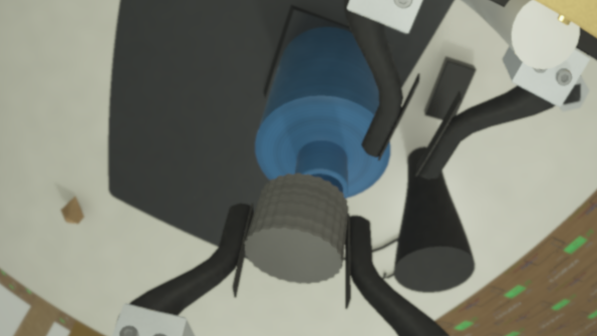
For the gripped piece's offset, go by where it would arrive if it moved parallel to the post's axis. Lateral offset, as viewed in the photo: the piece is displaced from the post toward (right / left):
Left

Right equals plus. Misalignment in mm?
-6 mm

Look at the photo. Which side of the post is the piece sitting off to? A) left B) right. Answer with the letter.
A

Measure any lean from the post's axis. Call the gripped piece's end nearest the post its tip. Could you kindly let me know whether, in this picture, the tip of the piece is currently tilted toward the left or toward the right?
The tip is tilted toward the right.

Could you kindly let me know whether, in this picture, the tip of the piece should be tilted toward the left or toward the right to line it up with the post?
The tip should be tilted toward the left.

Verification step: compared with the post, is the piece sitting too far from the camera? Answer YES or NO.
NO

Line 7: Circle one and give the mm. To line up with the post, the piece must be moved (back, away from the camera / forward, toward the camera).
Back, away from the camera, 18 mm
